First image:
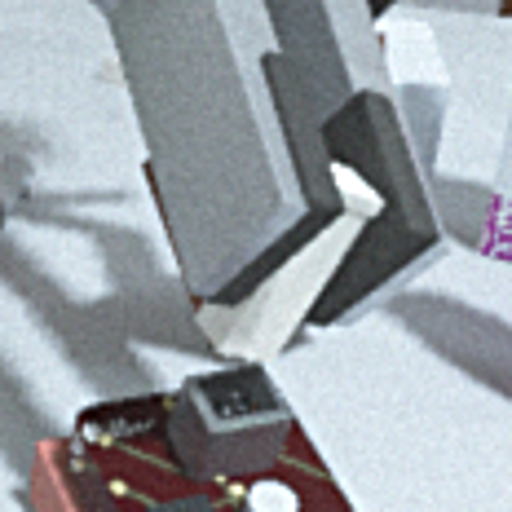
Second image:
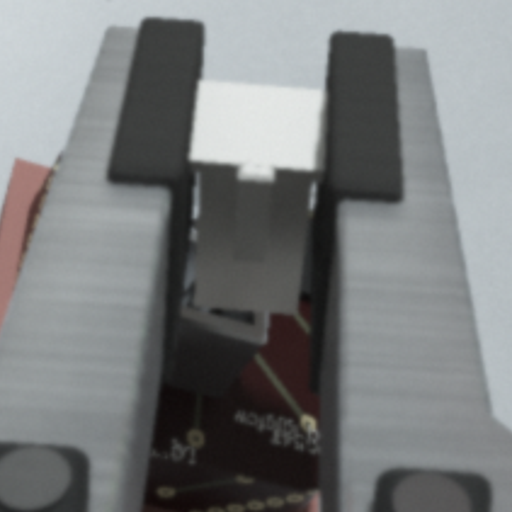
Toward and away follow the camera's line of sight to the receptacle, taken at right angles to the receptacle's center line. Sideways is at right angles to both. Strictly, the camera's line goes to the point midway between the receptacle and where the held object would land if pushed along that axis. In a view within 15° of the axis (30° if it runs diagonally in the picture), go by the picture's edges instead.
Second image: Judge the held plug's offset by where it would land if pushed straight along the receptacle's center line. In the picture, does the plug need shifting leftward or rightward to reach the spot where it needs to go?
It needs shifting leftward.
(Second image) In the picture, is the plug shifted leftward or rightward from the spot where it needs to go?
It's shifted rightward.
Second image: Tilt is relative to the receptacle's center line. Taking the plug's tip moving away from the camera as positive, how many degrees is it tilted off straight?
15°
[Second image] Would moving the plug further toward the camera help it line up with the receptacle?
No
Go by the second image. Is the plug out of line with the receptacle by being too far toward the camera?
Yes
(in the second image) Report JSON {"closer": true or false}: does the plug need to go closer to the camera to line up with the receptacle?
{"closer": false}
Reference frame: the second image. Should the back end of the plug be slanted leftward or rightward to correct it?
It should be slanted rightward.
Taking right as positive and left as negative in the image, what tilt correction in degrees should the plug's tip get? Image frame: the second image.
-16°
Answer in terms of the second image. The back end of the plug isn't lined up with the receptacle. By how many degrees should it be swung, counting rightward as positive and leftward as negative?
+16°
